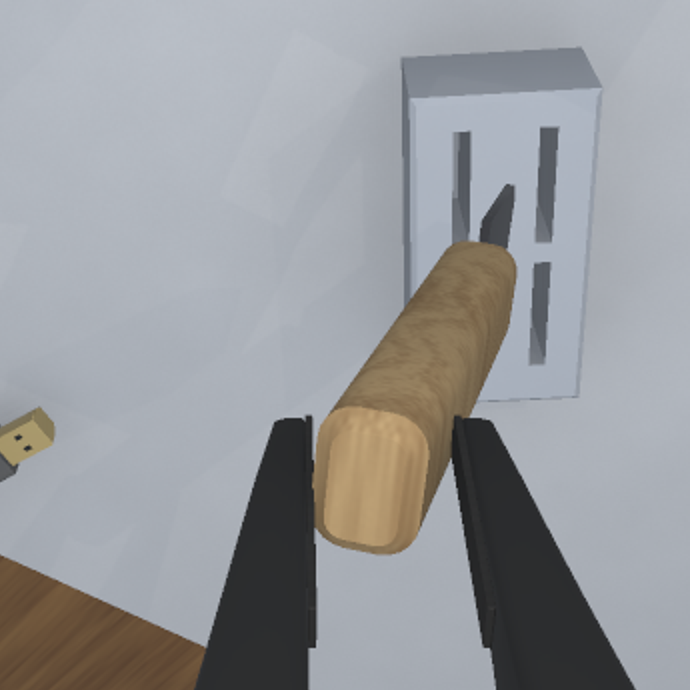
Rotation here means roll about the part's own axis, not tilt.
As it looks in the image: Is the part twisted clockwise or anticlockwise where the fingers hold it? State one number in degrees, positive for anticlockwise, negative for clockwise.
-5
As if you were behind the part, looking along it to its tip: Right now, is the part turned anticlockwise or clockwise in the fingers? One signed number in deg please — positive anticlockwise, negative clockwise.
-5
